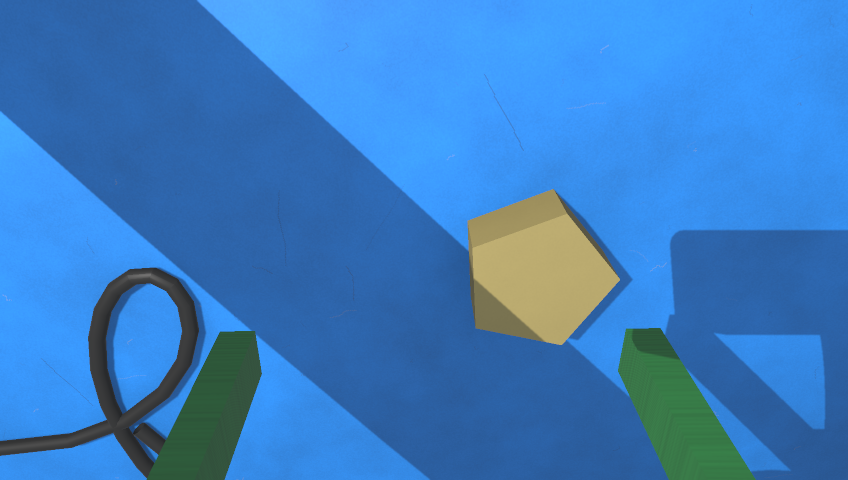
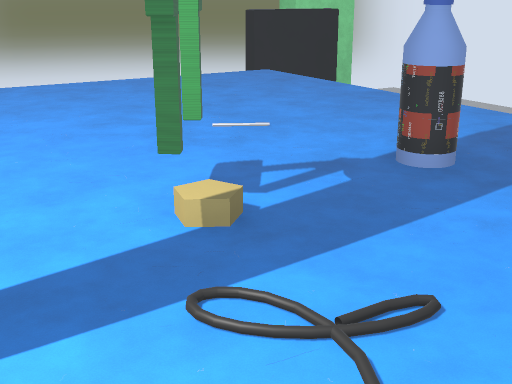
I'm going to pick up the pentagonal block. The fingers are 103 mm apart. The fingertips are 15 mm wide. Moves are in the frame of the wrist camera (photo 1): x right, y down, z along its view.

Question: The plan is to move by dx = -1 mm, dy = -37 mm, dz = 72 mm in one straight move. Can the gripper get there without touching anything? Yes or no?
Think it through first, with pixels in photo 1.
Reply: Path of the gripper's tip: (440, 349) to (433, 226)
Height above the table: 79 mm to -2 mm
After 57 mm, a finger hits the pentagonal block at (595, 270).
Answer: No

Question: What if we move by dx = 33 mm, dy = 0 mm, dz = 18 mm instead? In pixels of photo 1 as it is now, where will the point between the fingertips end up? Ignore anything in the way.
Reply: (545, 339)

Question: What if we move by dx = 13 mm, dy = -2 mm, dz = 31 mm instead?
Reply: (477, 327)
